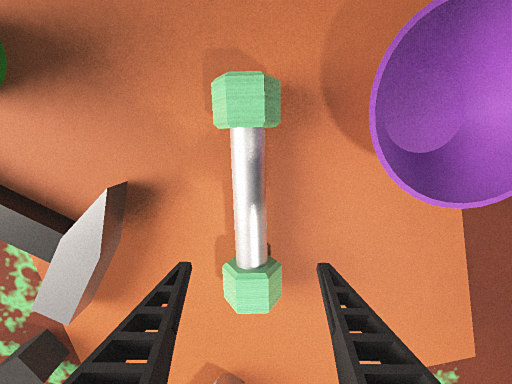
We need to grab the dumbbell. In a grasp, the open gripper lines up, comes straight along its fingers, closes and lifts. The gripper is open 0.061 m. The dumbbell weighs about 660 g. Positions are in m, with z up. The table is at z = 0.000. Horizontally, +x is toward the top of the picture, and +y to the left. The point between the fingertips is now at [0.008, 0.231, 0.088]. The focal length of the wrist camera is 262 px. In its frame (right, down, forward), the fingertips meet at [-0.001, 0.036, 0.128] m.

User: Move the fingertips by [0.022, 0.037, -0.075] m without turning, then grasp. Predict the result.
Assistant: A finger hits the dumbbell on the way in.

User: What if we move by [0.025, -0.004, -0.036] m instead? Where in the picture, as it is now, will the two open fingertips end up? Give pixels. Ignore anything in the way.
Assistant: [210, 198] and [311, 199]

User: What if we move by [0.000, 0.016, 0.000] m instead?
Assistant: [159, 264] and [284, 265]

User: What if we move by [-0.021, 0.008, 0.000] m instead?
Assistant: [178, 303] and [298, 304]

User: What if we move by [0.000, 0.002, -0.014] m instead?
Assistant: [195, 252] and [308, 253]
